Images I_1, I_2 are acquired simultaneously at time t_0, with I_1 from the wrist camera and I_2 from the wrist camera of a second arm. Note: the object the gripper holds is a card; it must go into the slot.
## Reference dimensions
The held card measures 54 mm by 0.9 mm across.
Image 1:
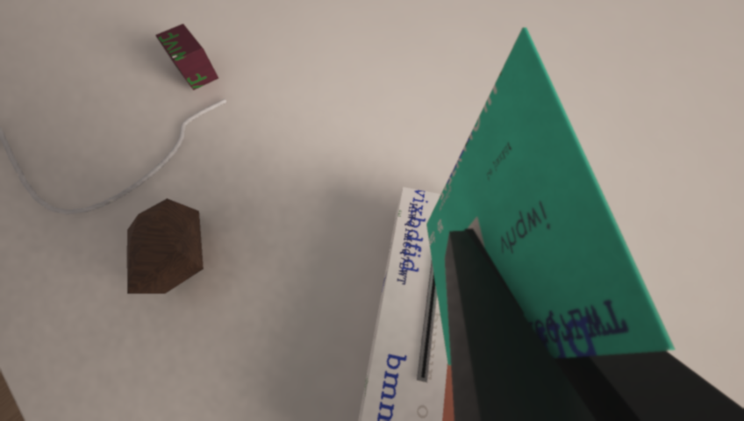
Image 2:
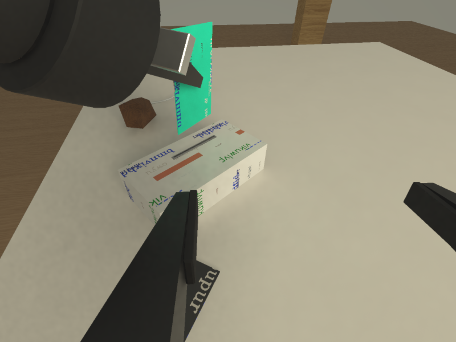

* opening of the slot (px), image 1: x=430, y=310
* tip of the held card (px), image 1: x=436, y=287
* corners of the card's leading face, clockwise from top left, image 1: x=426, y=227, x=428, y=227, x=449, y=360, x=447, y=360
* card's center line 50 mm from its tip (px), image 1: x=484, y=238
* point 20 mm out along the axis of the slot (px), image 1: x=441, y=304
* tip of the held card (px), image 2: x=195, y=123
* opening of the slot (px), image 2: x=195, y=145
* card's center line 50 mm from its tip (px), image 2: x=194, y=72
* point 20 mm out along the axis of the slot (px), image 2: x=193, y=129
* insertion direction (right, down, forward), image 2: [-0.02, 0.74, 0.68]
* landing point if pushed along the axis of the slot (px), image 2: x=197, y=142
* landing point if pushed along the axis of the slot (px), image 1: x=425, y=296

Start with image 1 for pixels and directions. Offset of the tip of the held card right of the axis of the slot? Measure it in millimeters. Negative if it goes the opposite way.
-2.1

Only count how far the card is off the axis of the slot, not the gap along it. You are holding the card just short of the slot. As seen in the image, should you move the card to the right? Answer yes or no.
Yes

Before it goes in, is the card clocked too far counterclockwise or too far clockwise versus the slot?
counterclockwise

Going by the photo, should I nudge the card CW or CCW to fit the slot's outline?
Nudge it 15° CW.

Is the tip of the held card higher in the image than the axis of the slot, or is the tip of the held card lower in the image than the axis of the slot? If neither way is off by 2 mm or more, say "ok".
higher

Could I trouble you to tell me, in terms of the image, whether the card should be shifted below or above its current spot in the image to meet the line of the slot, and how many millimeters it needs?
Below, 5.9 mm

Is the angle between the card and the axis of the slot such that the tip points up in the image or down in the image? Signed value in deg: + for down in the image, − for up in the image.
3

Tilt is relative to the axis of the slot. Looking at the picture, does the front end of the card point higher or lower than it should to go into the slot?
lower

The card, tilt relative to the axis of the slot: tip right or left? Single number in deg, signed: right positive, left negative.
-1
